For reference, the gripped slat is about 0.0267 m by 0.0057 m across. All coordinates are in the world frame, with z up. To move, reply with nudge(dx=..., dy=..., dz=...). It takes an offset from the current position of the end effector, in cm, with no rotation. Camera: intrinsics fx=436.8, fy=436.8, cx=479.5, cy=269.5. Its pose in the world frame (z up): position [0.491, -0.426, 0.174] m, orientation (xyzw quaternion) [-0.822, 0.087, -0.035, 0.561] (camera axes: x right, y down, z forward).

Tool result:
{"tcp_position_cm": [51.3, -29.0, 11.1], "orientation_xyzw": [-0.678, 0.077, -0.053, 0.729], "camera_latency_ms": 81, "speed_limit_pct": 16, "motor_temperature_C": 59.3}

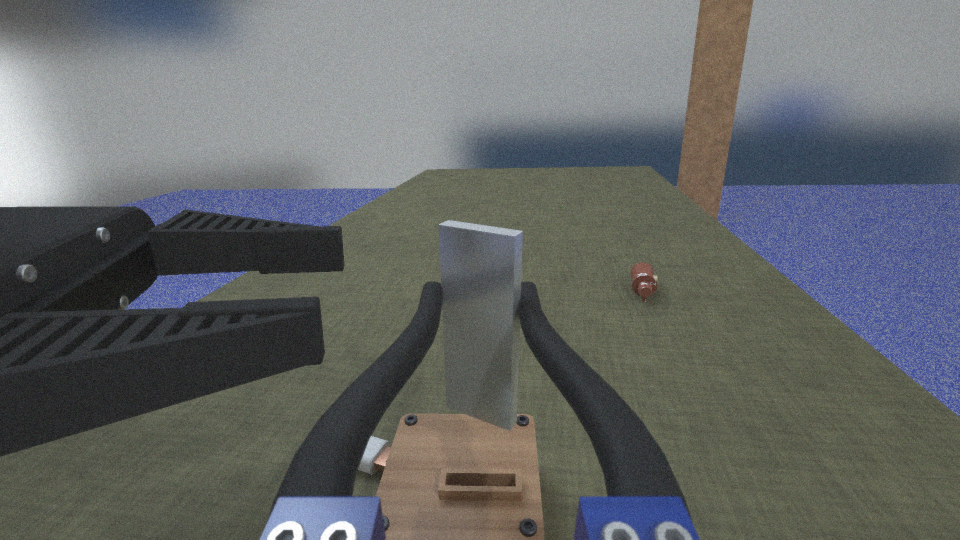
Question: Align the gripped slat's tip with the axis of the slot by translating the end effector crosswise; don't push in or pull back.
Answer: nudge(dx=-0.2, dy=-0.4, dz=0.0)
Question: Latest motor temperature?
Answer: 59.3 C
